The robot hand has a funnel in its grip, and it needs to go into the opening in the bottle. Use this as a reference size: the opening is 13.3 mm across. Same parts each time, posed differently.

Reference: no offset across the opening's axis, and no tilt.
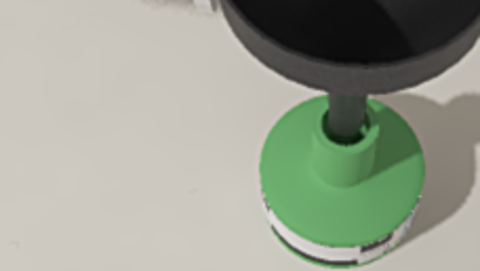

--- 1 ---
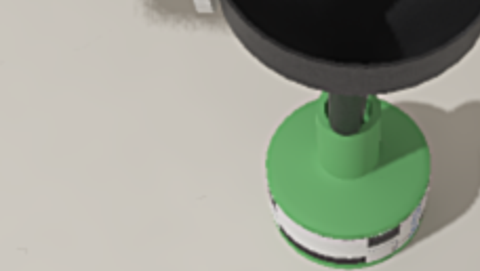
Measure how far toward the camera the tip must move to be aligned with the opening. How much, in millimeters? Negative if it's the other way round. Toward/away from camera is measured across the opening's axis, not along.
-5.2

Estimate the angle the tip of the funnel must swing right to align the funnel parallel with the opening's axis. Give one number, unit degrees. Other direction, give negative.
2

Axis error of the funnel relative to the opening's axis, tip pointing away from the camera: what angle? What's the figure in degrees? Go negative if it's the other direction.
7

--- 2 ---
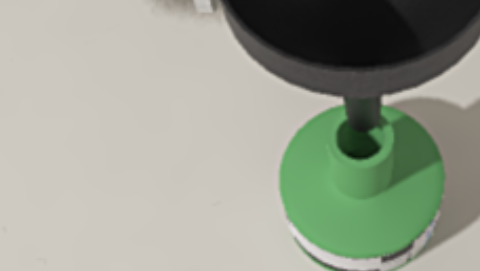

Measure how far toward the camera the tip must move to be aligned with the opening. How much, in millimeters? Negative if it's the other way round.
4.8

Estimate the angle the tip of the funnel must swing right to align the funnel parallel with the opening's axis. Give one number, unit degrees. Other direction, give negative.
0

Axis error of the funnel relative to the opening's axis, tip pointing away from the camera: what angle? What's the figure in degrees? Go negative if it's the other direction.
0

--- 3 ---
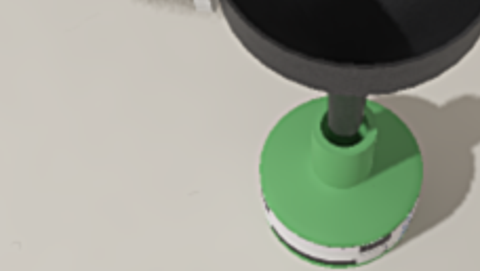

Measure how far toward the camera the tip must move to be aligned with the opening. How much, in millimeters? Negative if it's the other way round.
-0.7

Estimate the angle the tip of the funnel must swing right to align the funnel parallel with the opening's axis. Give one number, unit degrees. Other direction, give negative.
0

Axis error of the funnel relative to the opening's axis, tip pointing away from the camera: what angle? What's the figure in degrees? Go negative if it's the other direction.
0
